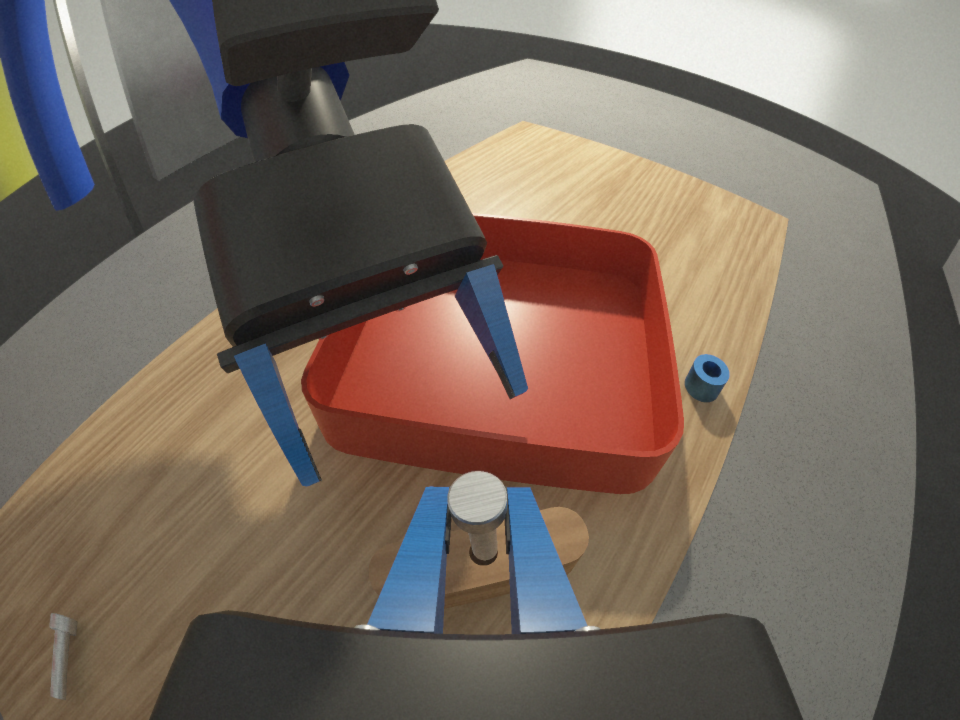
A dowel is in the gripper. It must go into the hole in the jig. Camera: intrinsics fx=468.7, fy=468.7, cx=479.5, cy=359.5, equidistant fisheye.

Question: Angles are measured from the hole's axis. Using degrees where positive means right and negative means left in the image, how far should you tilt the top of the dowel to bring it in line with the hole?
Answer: 4°
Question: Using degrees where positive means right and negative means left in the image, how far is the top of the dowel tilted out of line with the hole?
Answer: -4°
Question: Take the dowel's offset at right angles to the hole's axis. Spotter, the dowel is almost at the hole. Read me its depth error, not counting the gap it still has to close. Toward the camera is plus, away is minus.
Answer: +4 mm
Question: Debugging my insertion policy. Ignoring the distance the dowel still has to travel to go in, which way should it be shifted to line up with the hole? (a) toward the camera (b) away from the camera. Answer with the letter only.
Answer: b
